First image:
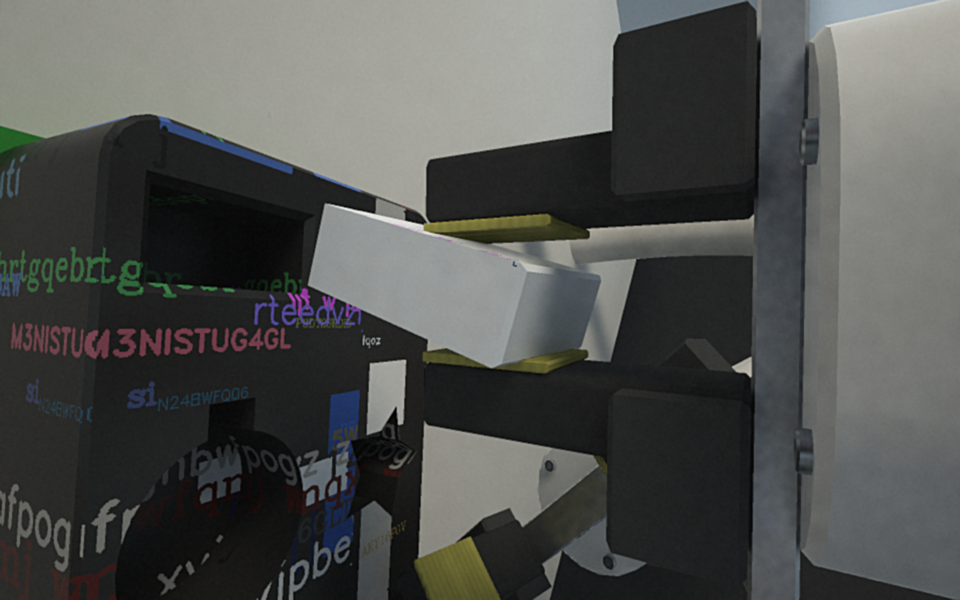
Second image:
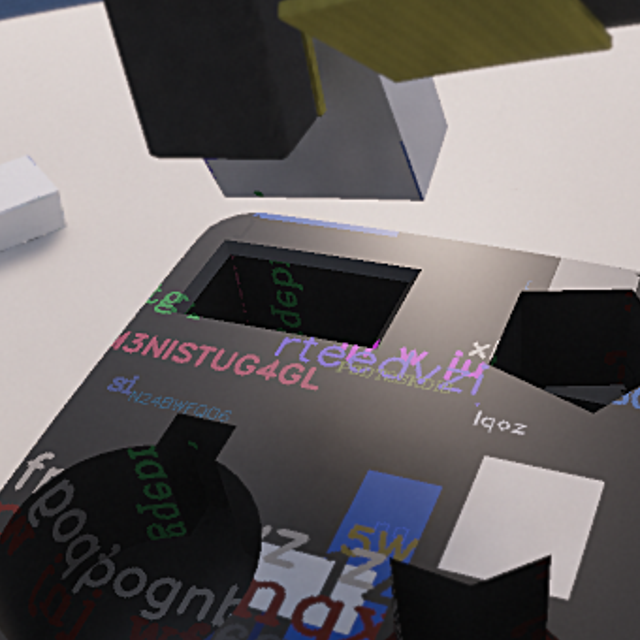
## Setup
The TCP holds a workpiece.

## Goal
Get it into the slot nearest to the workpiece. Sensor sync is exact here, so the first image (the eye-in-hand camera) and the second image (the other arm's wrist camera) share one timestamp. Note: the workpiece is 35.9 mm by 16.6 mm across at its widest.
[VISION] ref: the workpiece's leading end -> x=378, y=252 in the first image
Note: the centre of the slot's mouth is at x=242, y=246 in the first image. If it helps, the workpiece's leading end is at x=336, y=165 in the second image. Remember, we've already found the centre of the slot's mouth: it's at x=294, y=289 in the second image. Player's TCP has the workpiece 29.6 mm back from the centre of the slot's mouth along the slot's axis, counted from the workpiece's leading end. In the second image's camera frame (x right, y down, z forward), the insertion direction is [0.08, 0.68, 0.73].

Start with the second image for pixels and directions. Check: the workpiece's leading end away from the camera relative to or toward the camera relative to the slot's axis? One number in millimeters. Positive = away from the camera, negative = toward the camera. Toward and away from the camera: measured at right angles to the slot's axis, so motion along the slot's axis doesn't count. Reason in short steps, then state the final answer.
The second image: leading end at x=336, y=165, slot at x=294, y=289
The first image: leading end at x=378, y=252, slot at x=242, y=246
Let g be the gap along the axis, d the offset away from the second image's camera, and s the offset to the right in the second image
s ≈ 11.0 mm
In the second image it looks 19.4 mm out along the axis: 0.79 g + 0.61 d - 0.02 s = 19.4
In the first image it looks 2.6 mm across the axis (down is positive): -0.95 d - 0.32 s = 2.6
Solving: g = 29.8 mm, d = -6.4 mm
Answer: -6.4

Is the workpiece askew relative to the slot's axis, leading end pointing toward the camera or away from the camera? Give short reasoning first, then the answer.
If it were straight, the workpiece would be seen about 59° from end-on
It's seen about 48° from end-on
Its tail end leans 59 - 48 = 11° toward the camera, so its leading end points away from the camera
Answer: away

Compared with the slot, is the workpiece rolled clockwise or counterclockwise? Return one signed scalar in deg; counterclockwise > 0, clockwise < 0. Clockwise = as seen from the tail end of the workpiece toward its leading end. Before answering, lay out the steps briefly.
Across its leading end, its midline runs from x=247, y=165 to x=432, y=166
Matched to the slot, that would run from x=249, y=161 to x=430, y=170
So it's rolled about 3° counterclockwise
Answer: 3

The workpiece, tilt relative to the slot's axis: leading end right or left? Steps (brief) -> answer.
Leading end at x=336, y=165
10 mm back along its center line: x=318, y=123
If it were straight, that would be at x=329, y=113
The difference has a component of 12.8 px left
At about 6.2 px/mm, that's 12.8 / 6.2 = 2.1 mm
Its tail end leans asin(2.1 / 10) = 12° that way, so its leading end points right
Answer: right
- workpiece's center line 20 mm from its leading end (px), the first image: x=445, y=275
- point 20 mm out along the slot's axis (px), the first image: x=304, y=244
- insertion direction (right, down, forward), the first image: [-0.90, -0.02, 0.44]
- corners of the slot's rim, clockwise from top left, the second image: x=228, y=246, x=408, y=274, x=370, y=340, x=182, y=306
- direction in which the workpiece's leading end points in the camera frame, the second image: [0.24, 0.47, 0.85]
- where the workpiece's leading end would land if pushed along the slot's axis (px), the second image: x=355, y=300
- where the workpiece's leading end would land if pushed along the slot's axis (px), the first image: x=287, y=255
